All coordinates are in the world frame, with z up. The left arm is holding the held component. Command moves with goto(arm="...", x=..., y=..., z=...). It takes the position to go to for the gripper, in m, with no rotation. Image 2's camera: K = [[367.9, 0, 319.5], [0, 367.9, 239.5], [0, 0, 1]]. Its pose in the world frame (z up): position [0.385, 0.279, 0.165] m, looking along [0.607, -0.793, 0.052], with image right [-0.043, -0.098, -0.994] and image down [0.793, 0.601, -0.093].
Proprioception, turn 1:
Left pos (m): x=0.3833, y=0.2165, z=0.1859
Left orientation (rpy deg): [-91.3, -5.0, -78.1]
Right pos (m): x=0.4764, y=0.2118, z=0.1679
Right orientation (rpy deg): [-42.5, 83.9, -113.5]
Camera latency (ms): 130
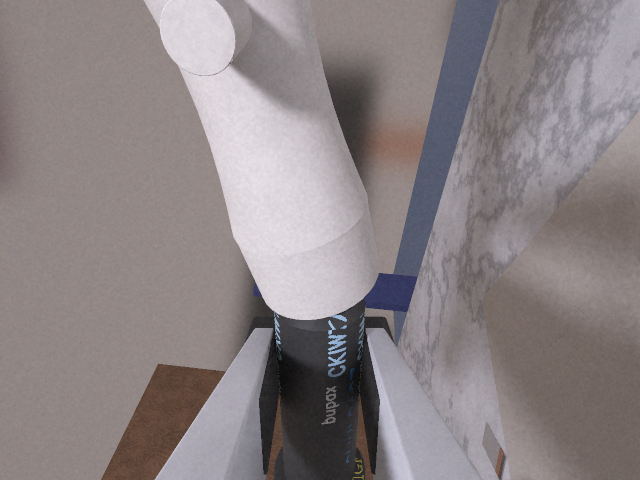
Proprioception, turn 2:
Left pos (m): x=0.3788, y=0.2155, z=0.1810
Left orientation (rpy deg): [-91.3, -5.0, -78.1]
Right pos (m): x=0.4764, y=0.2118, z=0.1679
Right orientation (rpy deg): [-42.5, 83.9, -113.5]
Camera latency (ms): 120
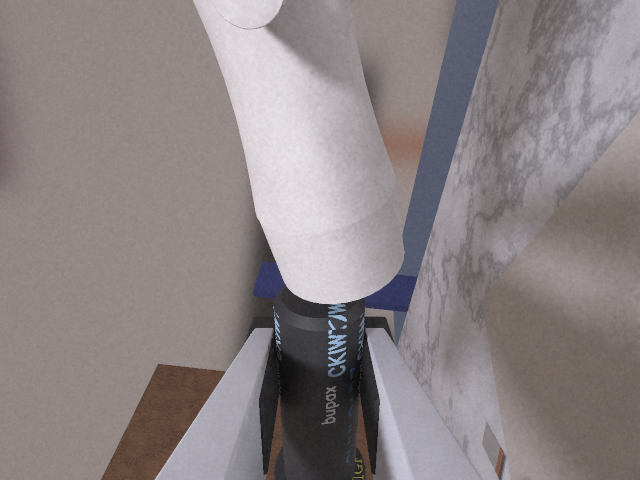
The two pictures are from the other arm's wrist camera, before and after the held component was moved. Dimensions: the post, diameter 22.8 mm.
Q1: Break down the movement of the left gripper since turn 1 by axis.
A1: x=-0.0045, y=-0.0010, z=-0.0049
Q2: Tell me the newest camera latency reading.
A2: 120 ms
